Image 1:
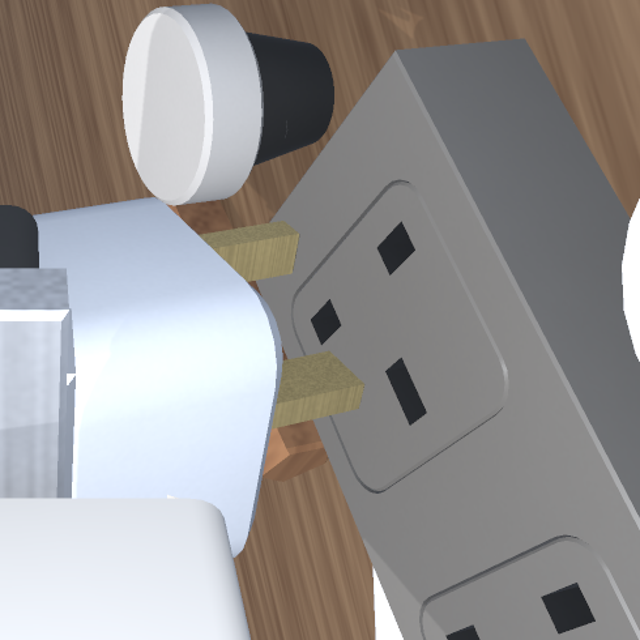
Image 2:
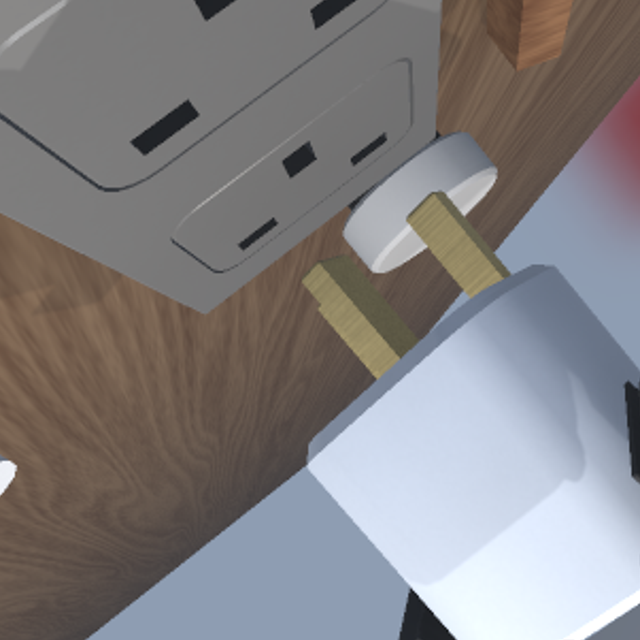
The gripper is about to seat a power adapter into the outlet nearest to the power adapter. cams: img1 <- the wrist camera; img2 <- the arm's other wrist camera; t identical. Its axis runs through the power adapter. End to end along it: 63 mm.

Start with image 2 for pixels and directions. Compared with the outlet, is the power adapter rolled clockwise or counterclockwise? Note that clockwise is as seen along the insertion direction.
Counterclockwise
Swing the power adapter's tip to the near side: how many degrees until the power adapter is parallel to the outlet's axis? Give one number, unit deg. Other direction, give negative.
1
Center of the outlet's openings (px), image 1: (384,344)
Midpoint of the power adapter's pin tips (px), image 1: (315,348)
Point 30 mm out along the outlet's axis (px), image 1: (197,379)
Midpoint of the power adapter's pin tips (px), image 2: (348,257)
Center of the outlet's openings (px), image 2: (306,175)
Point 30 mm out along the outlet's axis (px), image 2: (438,334)
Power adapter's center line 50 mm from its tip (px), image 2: (562,512)
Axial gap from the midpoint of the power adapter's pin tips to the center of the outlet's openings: 12.9 mm
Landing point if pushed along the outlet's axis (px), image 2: (290,187)
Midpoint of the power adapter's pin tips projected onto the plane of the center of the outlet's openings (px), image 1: (394,334)
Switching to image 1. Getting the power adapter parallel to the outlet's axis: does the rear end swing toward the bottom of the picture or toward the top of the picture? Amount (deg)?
Up, 1°
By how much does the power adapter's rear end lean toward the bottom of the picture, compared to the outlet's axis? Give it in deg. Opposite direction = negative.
1
